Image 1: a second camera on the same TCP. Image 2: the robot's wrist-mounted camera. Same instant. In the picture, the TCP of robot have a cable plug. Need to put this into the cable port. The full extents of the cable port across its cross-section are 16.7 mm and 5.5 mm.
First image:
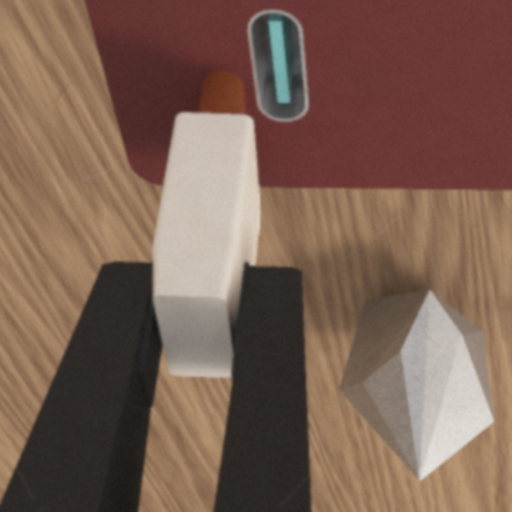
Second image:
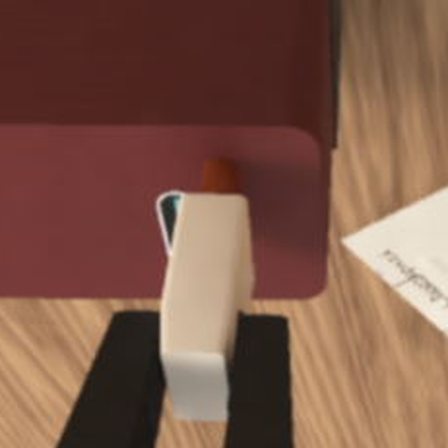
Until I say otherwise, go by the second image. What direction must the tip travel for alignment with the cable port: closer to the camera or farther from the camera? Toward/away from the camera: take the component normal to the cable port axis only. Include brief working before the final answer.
The second image: tip at [225, 196], cable port at [184, 233]
The first image: tip at [227, 117], cable port at [279, 68]
Let g be the gap along the axis, d the offset away from the second image's camera, and s the offset to the right in the second image
s ≈ 5.0 mm
In the second image it looks -6.2 mm out along the axis: 0.75 g + 0.66 d - 0.01 s = -6.2
In the first image it looks 6.8 mm out along the axis: 0.68 g - 0.73 d - 0.05 s = 6.8
Solving: g = 0.2 mm, d = -9.5 mm
Final answer: Farther
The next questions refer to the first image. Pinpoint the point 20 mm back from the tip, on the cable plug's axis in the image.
[209, 242]
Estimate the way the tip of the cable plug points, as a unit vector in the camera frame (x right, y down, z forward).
[0.01, -0.80, 0.61]
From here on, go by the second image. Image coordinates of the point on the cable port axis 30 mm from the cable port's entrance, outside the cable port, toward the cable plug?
[156, 401]
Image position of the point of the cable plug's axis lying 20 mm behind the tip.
[209, 305]
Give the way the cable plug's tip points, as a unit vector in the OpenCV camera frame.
[0.01, -0.80, 0.61]
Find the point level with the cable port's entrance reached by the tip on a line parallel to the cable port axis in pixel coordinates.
[225, 195]
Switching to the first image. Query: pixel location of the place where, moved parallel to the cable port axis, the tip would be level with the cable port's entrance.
[227, 116]
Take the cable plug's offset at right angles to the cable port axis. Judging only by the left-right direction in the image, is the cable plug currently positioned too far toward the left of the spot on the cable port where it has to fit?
Yes
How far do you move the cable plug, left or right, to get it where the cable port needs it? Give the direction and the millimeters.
5.4 mm right
